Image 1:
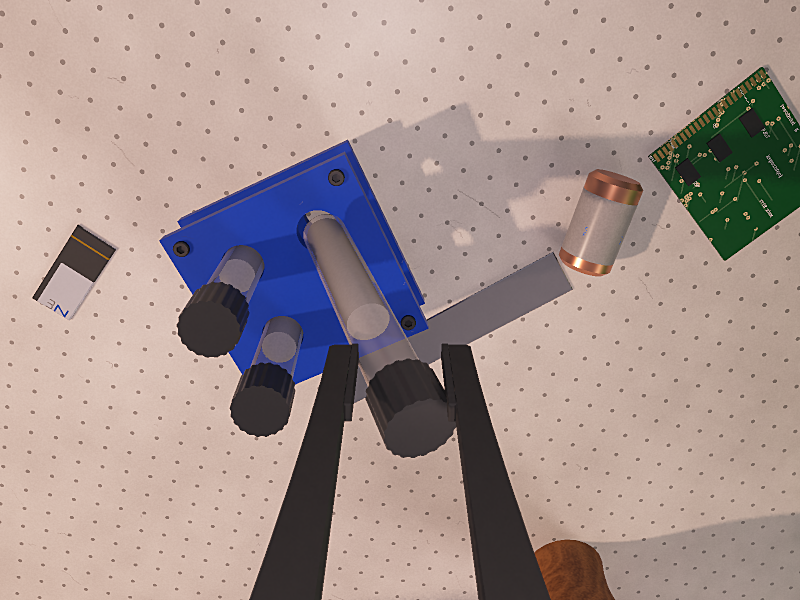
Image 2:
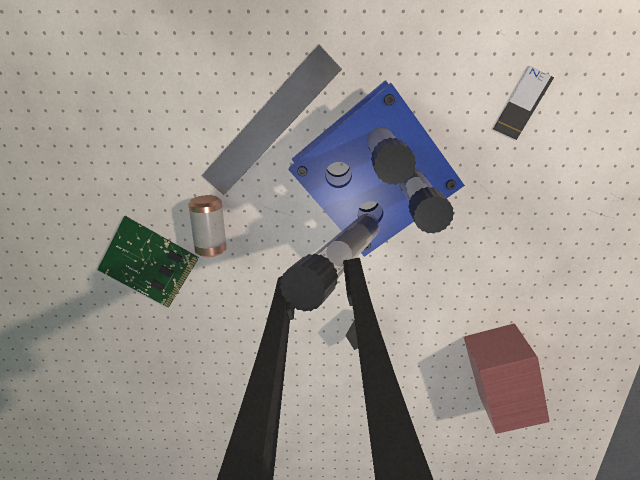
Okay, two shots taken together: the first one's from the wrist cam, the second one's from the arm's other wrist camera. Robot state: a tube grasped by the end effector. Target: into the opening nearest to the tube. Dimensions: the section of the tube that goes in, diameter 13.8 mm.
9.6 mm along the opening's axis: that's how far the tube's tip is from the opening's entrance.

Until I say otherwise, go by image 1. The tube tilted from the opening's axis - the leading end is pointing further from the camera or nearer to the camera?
nearer
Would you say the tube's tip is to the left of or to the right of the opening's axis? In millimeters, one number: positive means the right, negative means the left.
1.8
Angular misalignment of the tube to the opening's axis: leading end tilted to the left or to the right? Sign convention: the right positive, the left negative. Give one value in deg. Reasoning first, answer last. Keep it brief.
Leading end at x=323, y=232
50 mm back along its center line: x=367, y=320
If it were straight, that would be at x=309, y=290
The difference has a component of 64.8 px to the right
At about 3.87 px/mm, that's 64.8 / 3.87 = 16.7 mm
Its rear end leans asin(16.7 / 50) = 20° that way, so its leading end points to the left
Answer: -20
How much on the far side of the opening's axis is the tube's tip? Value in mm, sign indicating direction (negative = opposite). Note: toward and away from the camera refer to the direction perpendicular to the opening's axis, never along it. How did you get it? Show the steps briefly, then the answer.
Image 1: leading end at x=323, y=232, opening at x=318, y=231
Image 2: leading end at x=368, y=225, opening at x=370, y=213
Let g be the gap along the axis, d the offset away from image 1's camera, and s the offset to the right in image 1
s ≈ 1.8 mm
In image 1 it looks -0.3 mm out along the axis: 0.31 g + 0.95 d - 0.01 s = -0.3
In image 2 it looks 6.0 mm out along the axis: 0.36 g - 0.89 d - 0.27 s = 6.0
Solving: g = 9.6 mm, d = -3.4 mm
Answer: -3.4
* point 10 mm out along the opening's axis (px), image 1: x=315, y=240
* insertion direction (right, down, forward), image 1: [-0.03, -0.39, 0.92]
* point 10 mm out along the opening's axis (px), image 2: x=372, y=220
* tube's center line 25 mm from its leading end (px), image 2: x=355, y=237
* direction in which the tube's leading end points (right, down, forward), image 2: [0.35, -0.27, 0.89]
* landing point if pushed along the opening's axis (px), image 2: x=366, y=219
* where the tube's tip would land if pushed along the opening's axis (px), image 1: x=326, y=223
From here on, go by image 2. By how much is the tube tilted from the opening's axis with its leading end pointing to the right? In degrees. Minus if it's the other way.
17
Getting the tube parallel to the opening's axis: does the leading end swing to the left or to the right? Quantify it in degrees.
17° left
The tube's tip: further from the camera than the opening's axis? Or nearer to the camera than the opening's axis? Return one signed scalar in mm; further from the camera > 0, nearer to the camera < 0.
2.8
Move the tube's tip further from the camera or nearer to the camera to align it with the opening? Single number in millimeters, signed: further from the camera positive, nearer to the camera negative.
-2.8
